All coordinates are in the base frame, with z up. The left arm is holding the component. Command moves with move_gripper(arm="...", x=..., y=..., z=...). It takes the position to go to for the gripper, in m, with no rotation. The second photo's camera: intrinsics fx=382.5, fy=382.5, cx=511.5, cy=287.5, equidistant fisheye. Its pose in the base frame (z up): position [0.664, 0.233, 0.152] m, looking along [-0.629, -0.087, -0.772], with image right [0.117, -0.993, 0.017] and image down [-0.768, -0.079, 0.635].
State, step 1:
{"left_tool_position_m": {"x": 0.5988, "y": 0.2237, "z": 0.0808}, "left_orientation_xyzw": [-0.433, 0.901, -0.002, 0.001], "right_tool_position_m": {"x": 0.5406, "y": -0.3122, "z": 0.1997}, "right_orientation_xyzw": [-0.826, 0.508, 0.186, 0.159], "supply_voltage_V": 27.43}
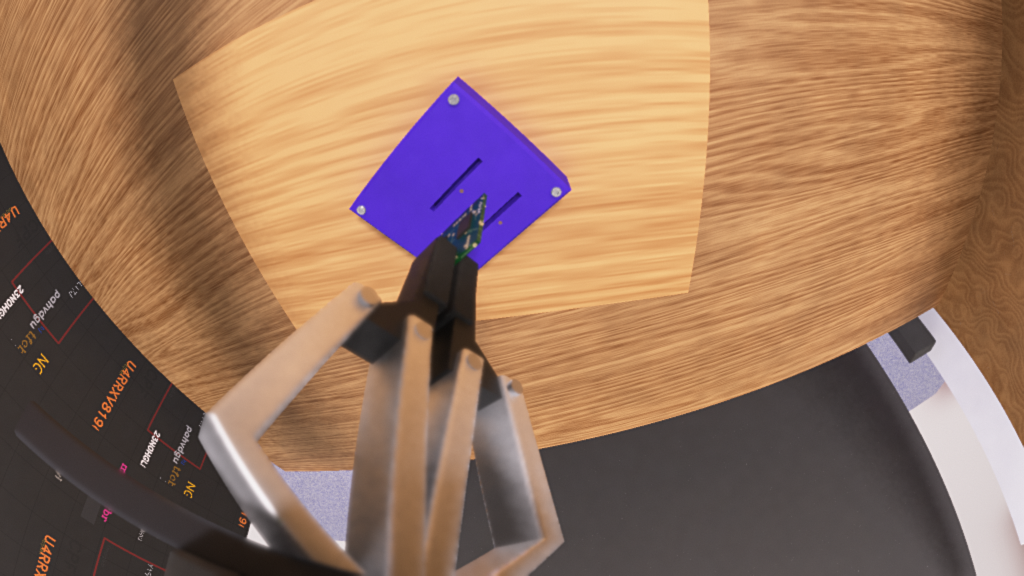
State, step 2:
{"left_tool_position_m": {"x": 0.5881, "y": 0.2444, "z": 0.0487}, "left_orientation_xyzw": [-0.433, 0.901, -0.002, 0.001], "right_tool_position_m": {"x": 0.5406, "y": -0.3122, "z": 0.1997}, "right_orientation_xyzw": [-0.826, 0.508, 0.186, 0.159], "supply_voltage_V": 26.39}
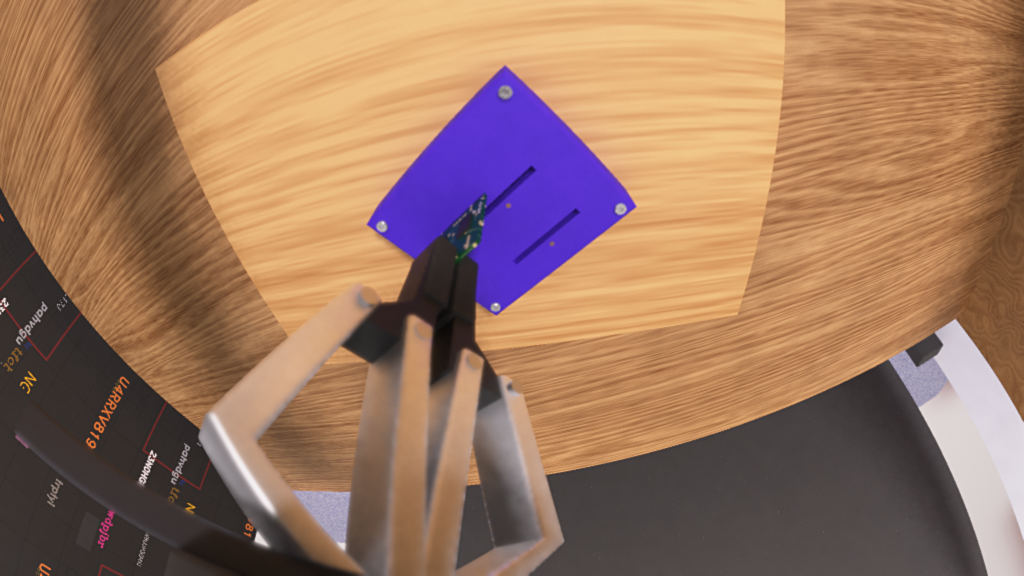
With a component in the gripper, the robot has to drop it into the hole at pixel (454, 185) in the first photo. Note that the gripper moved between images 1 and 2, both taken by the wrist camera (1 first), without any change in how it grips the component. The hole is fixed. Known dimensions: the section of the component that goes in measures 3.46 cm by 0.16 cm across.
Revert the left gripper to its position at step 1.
move_gripper(arm="left", x=0.5988, y=0.2237, z=0.0808)
